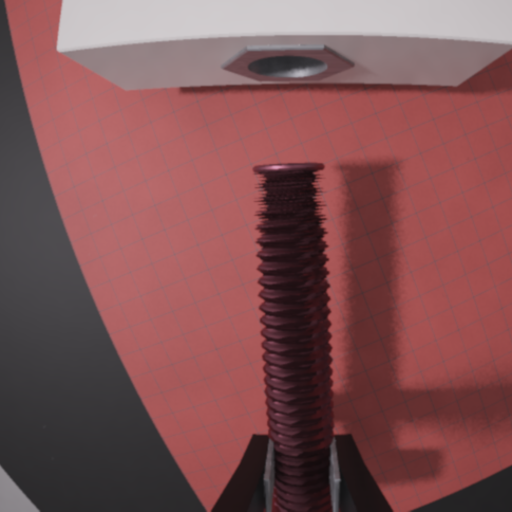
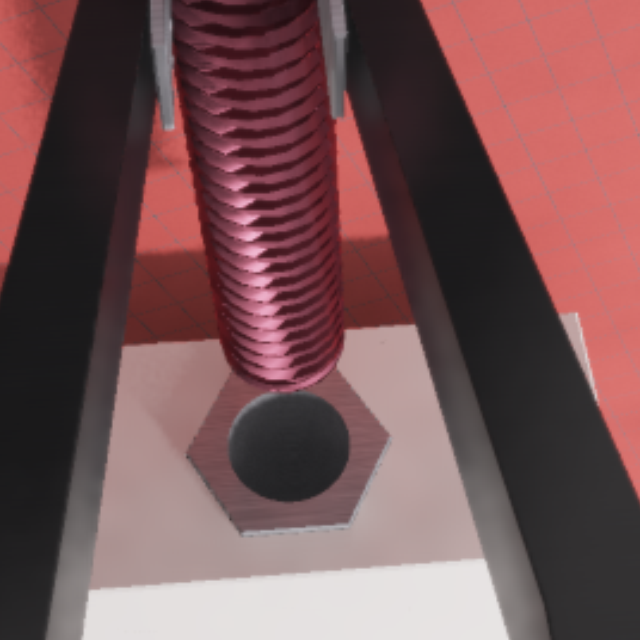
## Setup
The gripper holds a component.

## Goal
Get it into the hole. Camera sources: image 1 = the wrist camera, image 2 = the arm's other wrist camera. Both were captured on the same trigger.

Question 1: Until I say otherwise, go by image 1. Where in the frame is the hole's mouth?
(287, 67)

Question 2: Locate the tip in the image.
(288, 164)

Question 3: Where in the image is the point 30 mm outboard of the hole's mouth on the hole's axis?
(288, 183)

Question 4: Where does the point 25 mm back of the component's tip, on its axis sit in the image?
(292, 258)

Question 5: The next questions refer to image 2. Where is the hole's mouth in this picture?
(288, 444)

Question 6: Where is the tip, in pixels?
(283, 341)

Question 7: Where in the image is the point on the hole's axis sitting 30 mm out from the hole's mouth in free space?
(284, 354)

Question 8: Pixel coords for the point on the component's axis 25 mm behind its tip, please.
(273, 250)

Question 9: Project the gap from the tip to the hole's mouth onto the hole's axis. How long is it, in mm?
25.0 mm

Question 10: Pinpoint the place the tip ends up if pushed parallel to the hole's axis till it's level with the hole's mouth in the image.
(286, 415)

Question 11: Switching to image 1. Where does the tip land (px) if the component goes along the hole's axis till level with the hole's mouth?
(288, 72)

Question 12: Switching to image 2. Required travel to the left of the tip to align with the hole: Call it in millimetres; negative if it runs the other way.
-0.1

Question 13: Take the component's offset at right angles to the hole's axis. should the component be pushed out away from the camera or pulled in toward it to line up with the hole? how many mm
pulled in toward the camera, 5.3 mm

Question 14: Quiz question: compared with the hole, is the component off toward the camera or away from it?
Away from it

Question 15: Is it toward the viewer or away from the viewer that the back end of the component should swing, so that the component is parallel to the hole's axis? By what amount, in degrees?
1° toward

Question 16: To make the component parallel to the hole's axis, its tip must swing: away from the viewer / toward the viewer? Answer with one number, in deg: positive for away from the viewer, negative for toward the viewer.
1

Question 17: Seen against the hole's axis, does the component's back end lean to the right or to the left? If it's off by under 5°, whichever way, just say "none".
none

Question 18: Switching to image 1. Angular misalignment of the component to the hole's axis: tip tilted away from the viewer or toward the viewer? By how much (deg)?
1° toward

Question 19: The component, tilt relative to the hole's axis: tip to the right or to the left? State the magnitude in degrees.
2° left

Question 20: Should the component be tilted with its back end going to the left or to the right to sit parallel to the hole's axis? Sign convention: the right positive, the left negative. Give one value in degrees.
-2
